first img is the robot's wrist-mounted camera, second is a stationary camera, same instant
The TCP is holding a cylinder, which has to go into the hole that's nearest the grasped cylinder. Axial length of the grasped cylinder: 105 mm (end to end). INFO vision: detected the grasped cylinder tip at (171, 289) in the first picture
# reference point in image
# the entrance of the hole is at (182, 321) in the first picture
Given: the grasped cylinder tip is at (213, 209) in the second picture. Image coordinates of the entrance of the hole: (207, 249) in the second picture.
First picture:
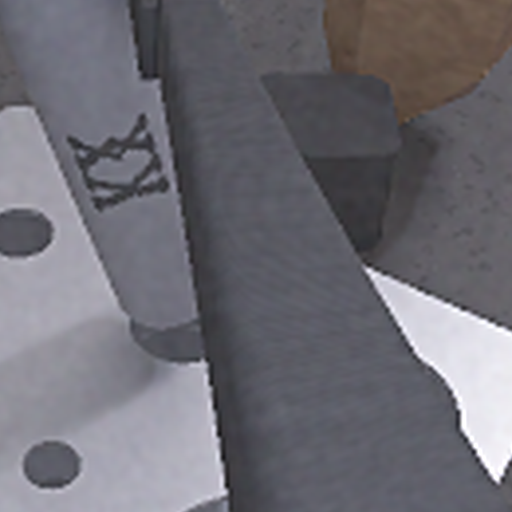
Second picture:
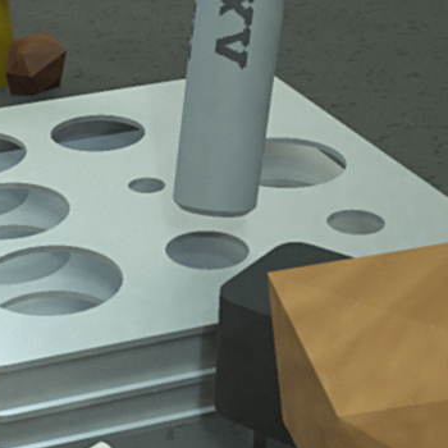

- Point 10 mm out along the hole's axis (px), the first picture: (184, 290)
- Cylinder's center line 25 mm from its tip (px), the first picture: (142, 209)
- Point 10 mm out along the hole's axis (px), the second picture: (208, 215)
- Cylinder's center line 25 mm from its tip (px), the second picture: (225, 113)
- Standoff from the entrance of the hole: 11 mm
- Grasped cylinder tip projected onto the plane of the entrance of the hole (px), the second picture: (211, 245)
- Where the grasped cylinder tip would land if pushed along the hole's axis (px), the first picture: (169, 322)
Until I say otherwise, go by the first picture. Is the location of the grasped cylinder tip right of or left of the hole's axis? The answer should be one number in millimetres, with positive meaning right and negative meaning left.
-3
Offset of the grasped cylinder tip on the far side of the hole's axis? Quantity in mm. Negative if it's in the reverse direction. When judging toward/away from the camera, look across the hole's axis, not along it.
0
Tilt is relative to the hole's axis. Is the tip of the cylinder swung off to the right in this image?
Yes.
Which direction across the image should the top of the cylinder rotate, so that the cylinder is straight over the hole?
Right
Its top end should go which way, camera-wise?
Away from the camera.
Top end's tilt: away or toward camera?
toward
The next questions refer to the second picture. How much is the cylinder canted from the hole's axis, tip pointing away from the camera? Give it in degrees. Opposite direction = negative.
-14
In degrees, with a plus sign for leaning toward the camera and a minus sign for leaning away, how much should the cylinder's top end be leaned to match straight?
+14°
